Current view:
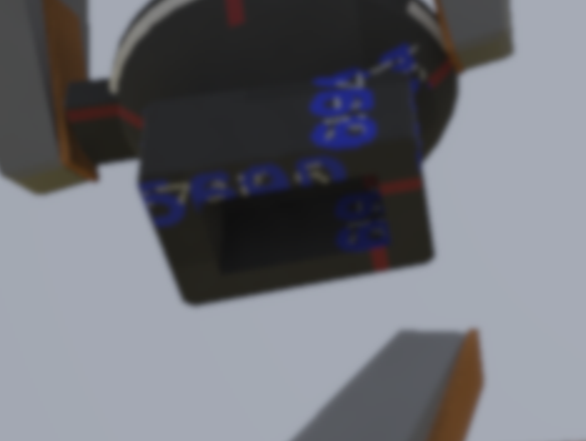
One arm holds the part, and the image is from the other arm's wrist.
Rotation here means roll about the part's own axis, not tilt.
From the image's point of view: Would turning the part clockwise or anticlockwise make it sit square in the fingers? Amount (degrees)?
anticlockwise, 11 degrees
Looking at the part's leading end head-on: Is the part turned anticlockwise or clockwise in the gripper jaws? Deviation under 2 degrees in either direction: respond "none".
clockwise
